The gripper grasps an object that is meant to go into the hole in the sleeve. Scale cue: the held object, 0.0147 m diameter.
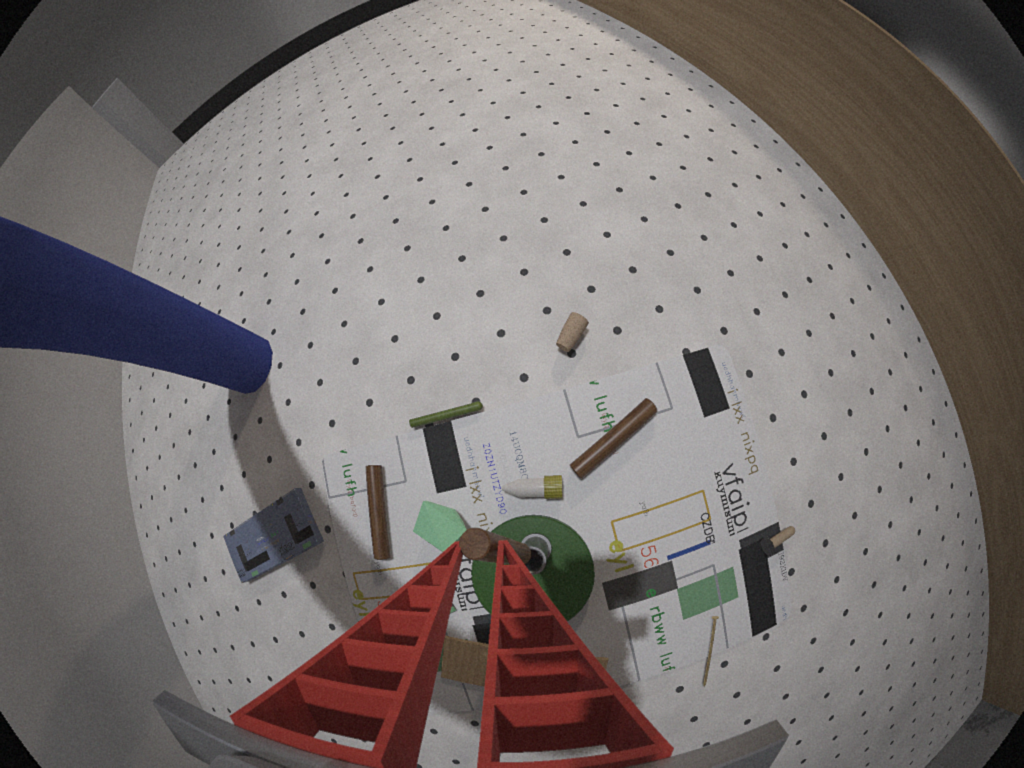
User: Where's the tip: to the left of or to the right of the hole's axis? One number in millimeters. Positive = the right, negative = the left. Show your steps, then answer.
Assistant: Tip at (520, 554), hole at (531, 560)
Gap along the axis ≈ 2.1 mm
Pushed straight in, it lands at (520, 553)
Its miss has a component of 10.8 px to the left
Scale that way ≈ 1.58 px/mm
Offset = 10.8 / 1.58 = 6.8 mm
So: -6.8
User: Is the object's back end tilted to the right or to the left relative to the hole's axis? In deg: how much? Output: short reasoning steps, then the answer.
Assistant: Tip at (520, 554)
50 mm back along its center line: (495, 548)
If it were straight, that would be at (508, 574)
The difference has a component of 14.1 px to the left
At about 1.97 px/mm, that's 14.1 / 1.97 = 7.2 mm
Its back end leans asin(7.2 / 50) = 8° that way, so its tip points to the right
So: Left, 8°
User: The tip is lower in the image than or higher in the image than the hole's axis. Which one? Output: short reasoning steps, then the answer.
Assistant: Tip at (520, 554), hole at (531, 560)
Gap along the axis ≈ 2.1 mm
Pushed straight in, it lands at (520, 553)
Its miss has a component of 7.3 px toward the top of the picture
Scale that way ≈ 1.49 px/mm
Offset = 7.3 / 1.49 = 4.9 mm
So: Higher
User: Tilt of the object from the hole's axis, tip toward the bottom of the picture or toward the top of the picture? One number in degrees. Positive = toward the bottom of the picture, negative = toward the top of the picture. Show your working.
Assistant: Tip at (520, 554)
50 mm back along its center line: (495, 548)
If it were straight, that would be at (508, 574)
The difference has a component of 24.1 px toward the top of the picture
At about 1.87 px/mm, that's 24.1 / 1.87 = 12.9 mm
Its back end leans asin(12.9 / 50) = 15° that way, so its tip points toward the bottom of the picture
So: 15
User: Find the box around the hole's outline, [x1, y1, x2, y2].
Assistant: [519, 549, 542, 571]
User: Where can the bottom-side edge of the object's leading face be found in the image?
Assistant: (519, 564)
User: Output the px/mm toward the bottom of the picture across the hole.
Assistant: 1.5
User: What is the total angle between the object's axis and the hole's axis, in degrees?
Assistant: 17°
